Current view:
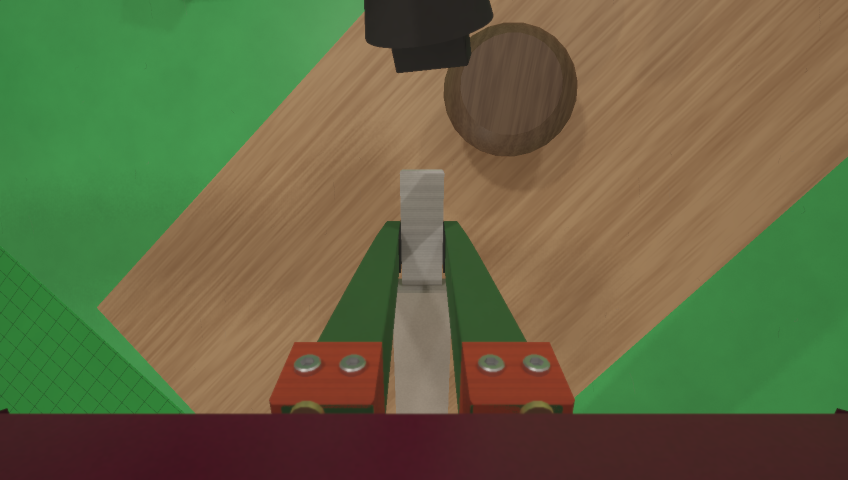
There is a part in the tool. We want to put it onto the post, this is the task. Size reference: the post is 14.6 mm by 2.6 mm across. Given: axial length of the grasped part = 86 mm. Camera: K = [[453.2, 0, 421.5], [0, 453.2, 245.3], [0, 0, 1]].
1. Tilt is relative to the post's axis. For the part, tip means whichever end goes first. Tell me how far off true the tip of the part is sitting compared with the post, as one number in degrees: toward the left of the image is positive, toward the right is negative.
-10°

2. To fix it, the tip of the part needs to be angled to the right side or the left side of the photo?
It needs to be angled to the left side.

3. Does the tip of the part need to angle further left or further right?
Further left

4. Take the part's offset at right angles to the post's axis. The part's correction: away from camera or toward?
Toward the camera.

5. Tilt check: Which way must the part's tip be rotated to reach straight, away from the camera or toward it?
The tip must be rotated 14° toward the camera.

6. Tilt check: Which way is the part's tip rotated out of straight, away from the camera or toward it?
The tip is rotated 14° away from the camera.

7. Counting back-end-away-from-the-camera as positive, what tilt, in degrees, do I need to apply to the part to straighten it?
14 degrees

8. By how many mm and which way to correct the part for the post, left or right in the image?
3.6 mm left

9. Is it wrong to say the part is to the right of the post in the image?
No

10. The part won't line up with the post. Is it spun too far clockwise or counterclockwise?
It's spun 12° too far clockwise.

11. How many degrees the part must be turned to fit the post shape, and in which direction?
12° counterclockwise
